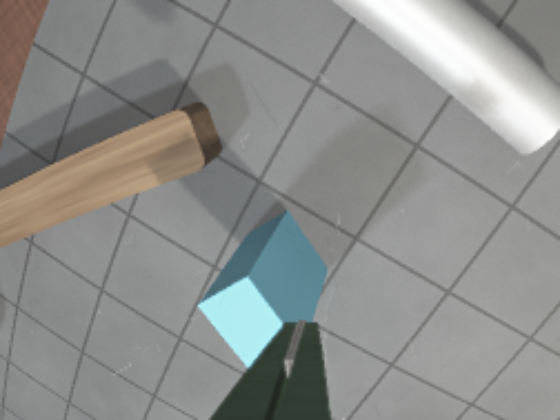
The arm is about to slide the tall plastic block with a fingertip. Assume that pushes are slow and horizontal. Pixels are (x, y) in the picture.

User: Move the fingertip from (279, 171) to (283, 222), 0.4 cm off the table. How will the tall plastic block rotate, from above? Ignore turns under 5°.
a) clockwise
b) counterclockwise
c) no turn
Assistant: c
